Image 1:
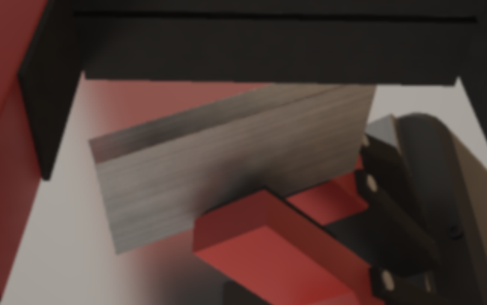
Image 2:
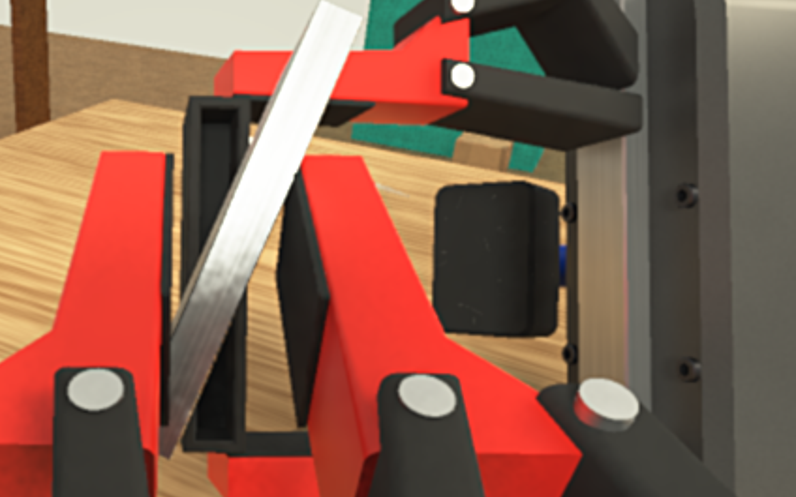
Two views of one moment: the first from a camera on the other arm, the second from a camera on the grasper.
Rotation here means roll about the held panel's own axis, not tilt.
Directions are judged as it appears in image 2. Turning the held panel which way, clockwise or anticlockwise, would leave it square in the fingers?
Anticlockwise
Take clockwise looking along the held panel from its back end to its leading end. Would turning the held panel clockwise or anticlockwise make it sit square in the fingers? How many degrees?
Anticlockwise, 23 degrees
